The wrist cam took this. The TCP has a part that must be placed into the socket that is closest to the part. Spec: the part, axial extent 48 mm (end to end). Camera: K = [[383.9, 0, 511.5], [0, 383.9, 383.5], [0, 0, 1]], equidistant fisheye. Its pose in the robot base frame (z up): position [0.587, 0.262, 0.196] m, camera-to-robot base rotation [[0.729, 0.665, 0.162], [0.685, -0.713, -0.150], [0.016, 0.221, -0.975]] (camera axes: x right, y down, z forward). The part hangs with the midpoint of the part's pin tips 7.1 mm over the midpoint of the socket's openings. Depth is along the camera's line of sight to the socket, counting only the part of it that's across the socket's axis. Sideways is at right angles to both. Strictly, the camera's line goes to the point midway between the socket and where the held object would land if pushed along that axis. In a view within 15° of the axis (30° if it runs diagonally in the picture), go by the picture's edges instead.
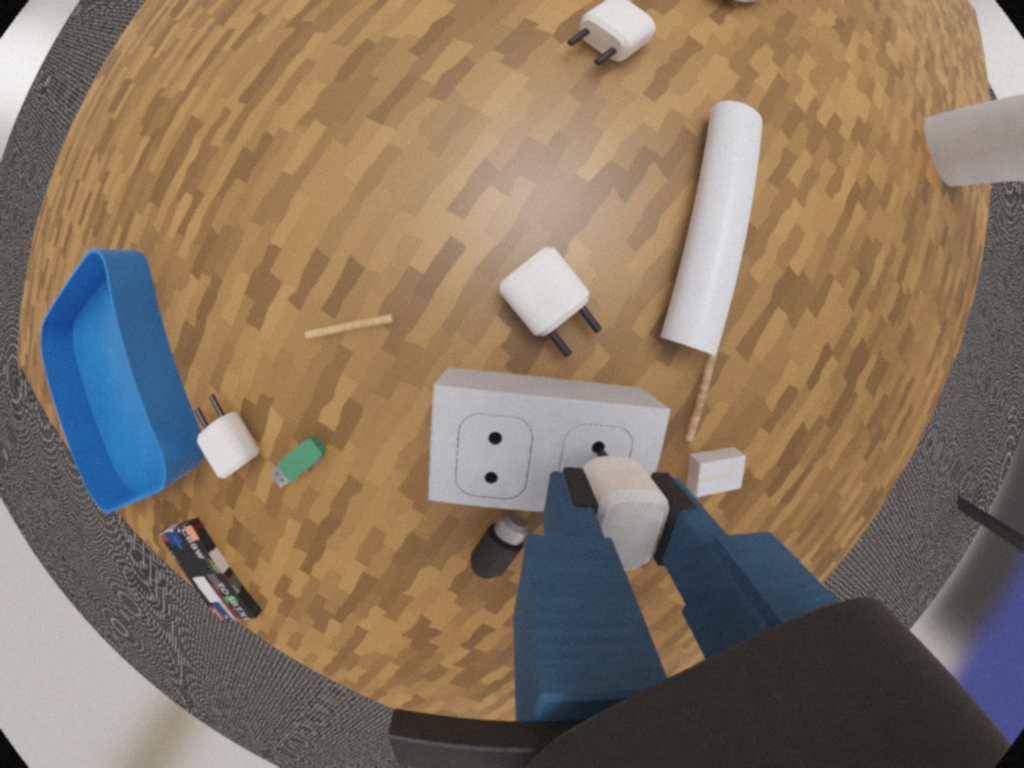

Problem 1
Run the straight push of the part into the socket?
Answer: Yes. It's lined up and straight, so push it straight in.

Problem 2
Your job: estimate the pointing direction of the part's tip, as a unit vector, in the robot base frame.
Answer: [0.00, 0.00, -1.00]

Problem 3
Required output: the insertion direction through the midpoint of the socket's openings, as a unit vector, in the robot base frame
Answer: [0.00, 0.00, -1.00]

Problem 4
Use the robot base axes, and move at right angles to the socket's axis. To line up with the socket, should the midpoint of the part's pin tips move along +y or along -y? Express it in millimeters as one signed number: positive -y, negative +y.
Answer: -0.3

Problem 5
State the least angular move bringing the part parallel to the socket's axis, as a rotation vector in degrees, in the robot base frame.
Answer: [0, 0, 0]

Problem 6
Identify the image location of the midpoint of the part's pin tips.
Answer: [597, 474]

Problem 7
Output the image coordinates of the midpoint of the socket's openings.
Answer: [594, 466]

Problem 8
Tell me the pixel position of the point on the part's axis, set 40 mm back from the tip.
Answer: [622, 525]

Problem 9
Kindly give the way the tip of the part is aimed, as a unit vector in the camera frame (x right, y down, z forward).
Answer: [-0.02, -0.22, 0.98]

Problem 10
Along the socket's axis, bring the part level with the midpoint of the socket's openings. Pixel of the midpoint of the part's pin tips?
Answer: [594, 467]

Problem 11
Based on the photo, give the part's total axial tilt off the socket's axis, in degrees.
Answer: 0 degrees
